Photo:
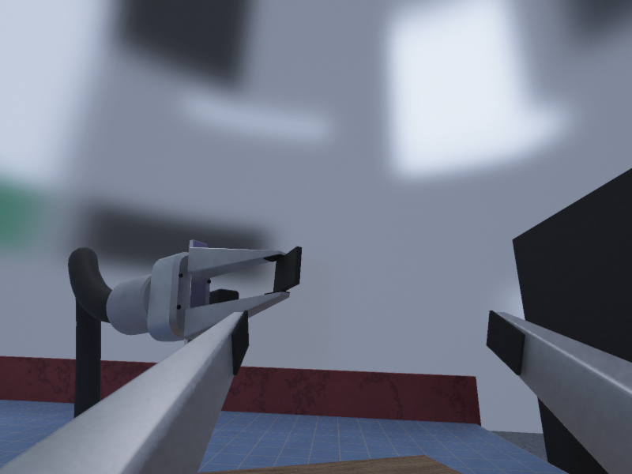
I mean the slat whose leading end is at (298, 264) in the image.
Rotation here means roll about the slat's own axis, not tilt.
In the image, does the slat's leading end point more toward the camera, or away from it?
Toward
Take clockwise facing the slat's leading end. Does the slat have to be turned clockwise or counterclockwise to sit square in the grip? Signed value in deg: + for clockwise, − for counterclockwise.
-8
